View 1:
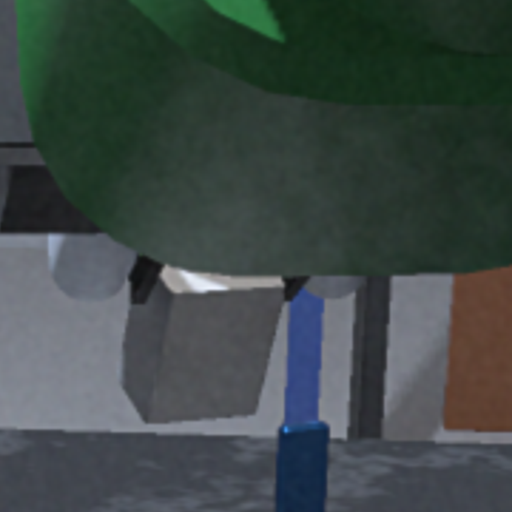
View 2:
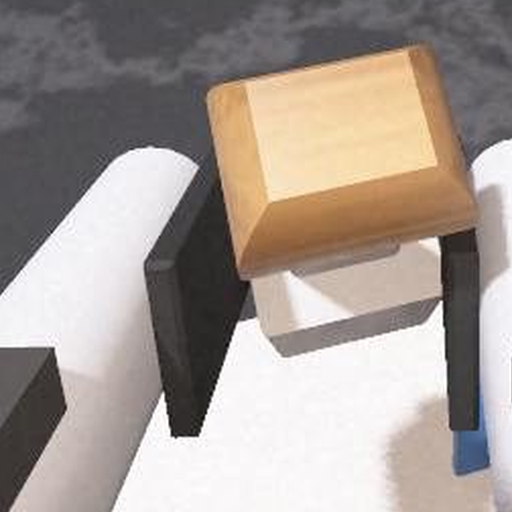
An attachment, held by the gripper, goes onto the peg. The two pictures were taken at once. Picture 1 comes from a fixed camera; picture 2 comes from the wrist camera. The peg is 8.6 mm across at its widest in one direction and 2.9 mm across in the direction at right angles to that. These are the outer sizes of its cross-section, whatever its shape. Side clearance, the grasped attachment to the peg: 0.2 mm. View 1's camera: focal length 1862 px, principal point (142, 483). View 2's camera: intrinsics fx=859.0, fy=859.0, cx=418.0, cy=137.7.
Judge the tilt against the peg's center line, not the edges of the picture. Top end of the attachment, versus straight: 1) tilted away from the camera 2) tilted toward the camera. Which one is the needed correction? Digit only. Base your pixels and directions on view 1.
1

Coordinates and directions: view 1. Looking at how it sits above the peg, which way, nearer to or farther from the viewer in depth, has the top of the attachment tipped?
Toward the viewer

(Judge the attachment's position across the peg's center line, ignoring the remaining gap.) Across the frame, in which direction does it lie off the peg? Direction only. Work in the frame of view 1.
left

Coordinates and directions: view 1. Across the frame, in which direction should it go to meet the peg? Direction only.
right

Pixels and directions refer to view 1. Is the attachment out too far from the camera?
No

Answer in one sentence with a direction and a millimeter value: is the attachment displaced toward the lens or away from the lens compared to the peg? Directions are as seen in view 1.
It is displaced 1.7 mm toward the lens.

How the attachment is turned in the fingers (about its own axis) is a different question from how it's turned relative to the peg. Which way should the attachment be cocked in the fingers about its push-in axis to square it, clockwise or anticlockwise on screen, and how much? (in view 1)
clockwise, 12.8°

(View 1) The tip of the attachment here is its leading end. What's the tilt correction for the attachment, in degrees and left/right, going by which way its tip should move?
9.6° right
